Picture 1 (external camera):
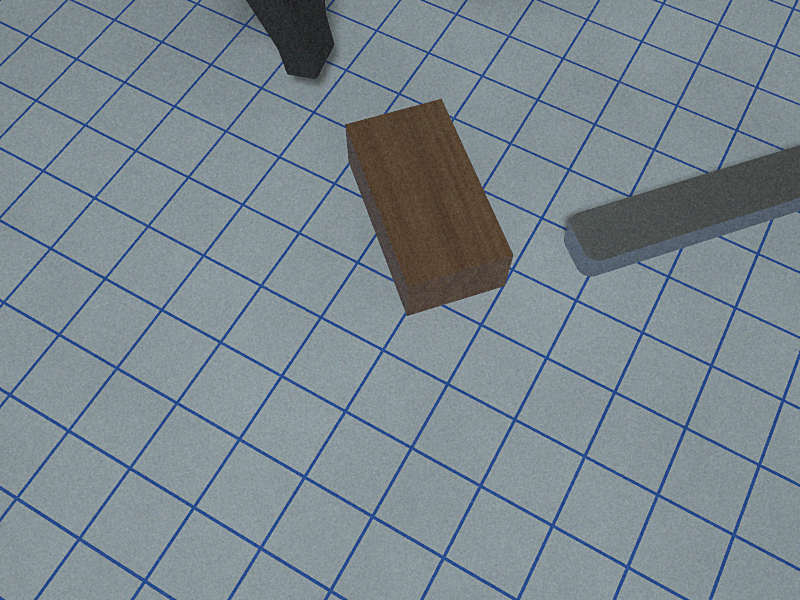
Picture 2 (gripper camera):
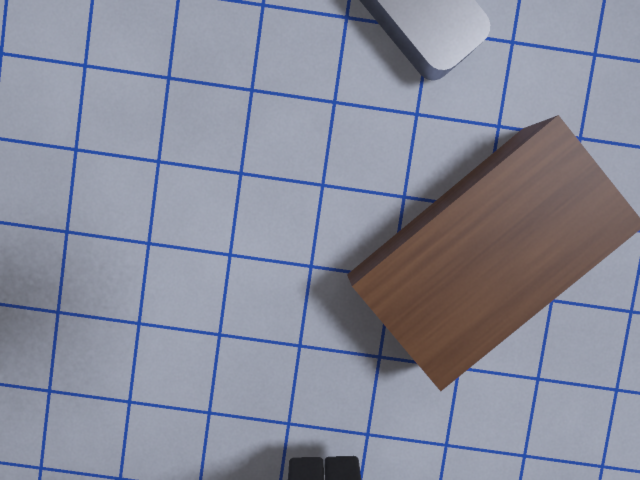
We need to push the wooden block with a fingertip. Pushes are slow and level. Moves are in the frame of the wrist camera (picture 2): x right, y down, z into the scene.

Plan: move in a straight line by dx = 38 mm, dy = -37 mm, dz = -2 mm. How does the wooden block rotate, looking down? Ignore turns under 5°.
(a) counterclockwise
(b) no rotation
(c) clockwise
a

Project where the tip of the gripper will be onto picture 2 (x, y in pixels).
(475, 331)
